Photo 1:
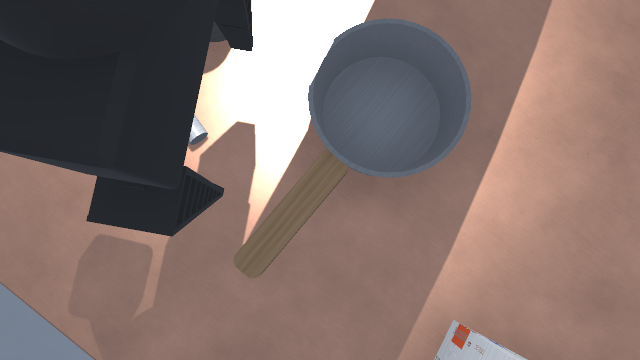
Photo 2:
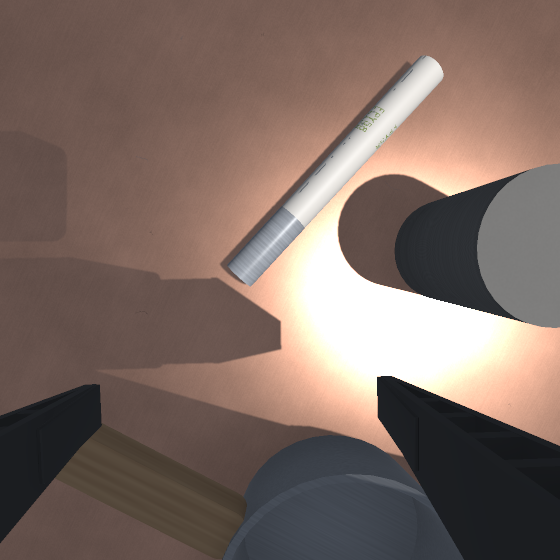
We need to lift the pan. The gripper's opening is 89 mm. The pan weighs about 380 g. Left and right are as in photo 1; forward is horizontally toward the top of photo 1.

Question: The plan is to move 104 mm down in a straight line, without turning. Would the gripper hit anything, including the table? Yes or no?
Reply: Yes
